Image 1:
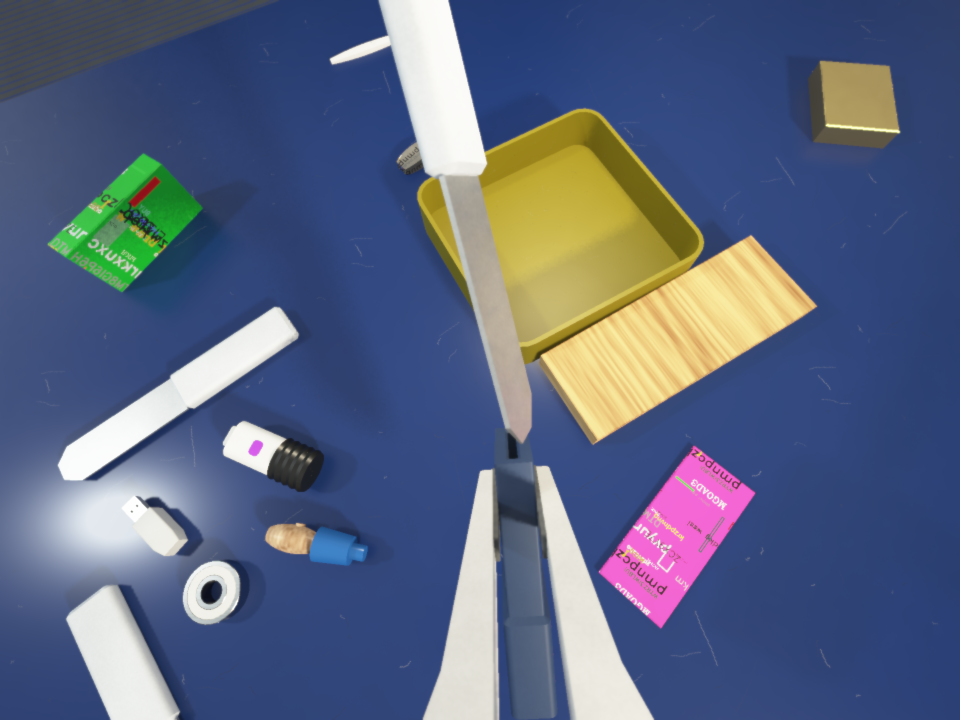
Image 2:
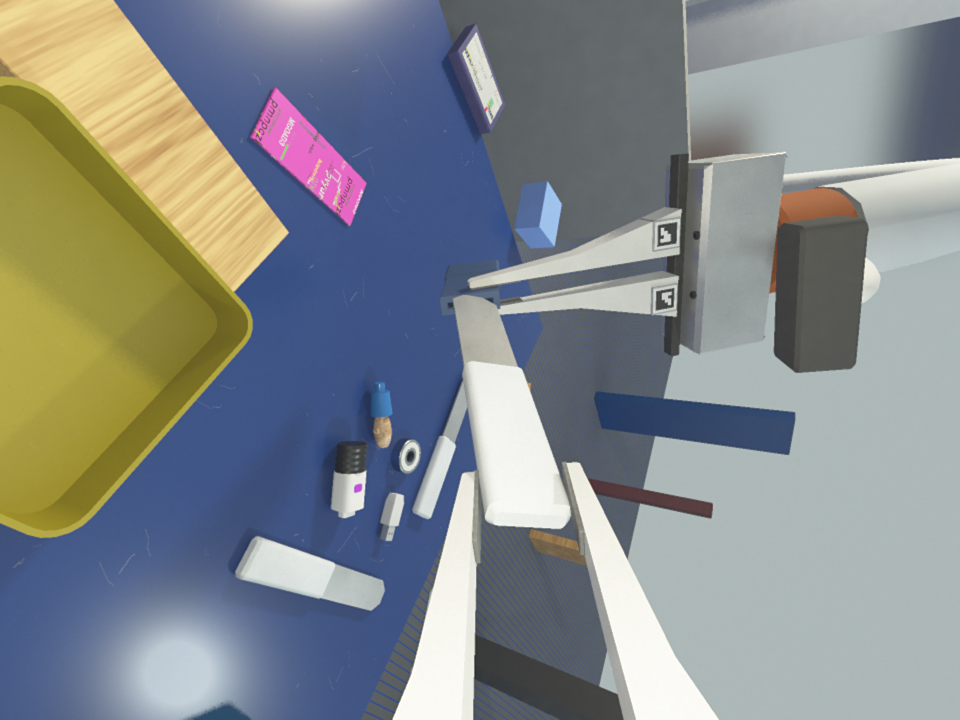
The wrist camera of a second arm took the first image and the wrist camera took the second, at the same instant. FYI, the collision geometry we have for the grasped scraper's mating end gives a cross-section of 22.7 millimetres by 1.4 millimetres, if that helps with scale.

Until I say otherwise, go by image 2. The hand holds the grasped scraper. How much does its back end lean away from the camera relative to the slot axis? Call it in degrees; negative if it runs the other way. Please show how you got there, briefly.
Tip at (473, 296)
50 mm back along its center line: (485, 343)
If it were straight, that would be at (469, 328)
The difference has a component of 14.2 px away from the camera
At about 2.18 px/mm, that's 14.2 / 2.18 = 6.5 mm
Its back end leans asin(6.5 / 50) = 7° that way, so its tip points toward the camera
Final answer: +7
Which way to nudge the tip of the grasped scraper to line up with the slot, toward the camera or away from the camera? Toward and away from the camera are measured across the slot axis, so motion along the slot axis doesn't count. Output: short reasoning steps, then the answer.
Image 2: tip at (473, 296), slot at (470, 303)
Image 1: tip at (525, 435), slot at (512, 443)
Let g be the gap along the axis, d the offset away from image 2's camera, and s the offset to the right in image 2
s ≈ 1.1 mm
In image 2 it looks -3.5 mm out along the axis: 0.28 g + 0.96 d - 0.01 s = -3.5
In image 1 it looks 1.9 mm out along the axis: 0.95 g + 0.07 d - 0.32 s = 1.9
Solving: g = 2.7 mm, d = -4.4 mm
Final answer: away
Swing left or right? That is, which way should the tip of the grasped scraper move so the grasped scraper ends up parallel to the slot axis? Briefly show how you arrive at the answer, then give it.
Tip at (473, 296)
50 mm back along its center line: (485, 343)
If it were straight, that would be at (469, 328)
The difference has a component of 17.1 px right
At about 2.32 px/mm, that's 17.1 / 2.32 = 7.4 mm
Its back end leans asin(7.4 / 50) = 9° that way, so its tip points left
Final answer: right
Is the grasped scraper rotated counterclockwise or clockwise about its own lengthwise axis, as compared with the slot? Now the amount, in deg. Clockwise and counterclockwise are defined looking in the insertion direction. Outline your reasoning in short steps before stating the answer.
Across its tip, its midline runs from (463, 295) to (482, 298)
Matched to the slot, that would run from (463, 298) to (482, 295)
So it's rolled about 19° clockwise
Final answer: 19° clockwise
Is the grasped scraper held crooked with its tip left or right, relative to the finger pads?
left
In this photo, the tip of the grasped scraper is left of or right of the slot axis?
right
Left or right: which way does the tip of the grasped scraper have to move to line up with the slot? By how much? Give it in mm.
1.1 mm left
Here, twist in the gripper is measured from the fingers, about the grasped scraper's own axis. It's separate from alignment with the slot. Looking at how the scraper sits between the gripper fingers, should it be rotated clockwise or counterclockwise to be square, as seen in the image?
Counterclockwise
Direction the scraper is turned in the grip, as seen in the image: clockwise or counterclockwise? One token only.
clockwise
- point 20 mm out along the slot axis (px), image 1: (506, 376)
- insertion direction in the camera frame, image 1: [0.09, 0.98, 0.15]
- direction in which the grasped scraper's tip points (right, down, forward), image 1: [0.25, 0.93, 0.25]
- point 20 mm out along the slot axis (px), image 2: (468, 314)
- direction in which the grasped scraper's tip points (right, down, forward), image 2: [-0.12, -0.52, 0.84]
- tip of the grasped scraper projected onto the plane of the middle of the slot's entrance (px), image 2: (473, 295)
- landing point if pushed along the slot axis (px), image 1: (526, 444)
